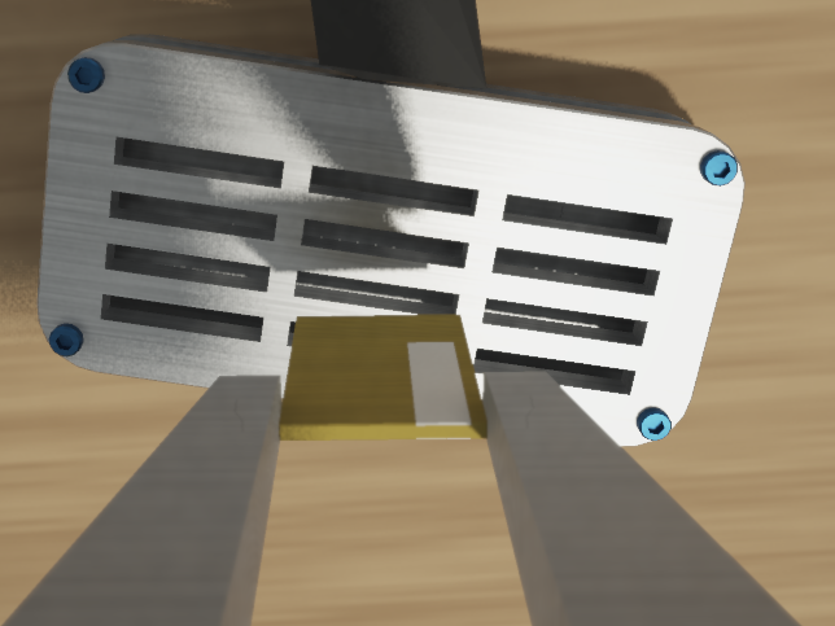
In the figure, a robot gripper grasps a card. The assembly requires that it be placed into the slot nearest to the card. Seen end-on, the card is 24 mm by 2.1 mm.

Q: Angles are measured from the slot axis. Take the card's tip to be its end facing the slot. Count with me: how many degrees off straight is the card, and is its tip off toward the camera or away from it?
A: 2 degrees, toward the camera.
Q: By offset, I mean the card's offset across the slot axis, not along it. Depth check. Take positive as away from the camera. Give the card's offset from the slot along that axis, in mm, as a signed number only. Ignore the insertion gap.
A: -0.6
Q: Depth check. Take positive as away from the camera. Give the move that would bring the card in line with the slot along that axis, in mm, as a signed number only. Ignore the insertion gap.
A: +0.6
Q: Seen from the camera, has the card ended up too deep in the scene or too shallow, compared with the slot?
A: Too shallow
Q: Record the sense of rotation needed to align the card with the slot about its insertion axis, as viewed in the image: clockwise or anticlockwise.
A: clockwise
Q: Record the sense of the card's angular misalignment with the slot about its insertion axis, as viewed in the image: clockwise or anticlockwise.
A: anticlockwise
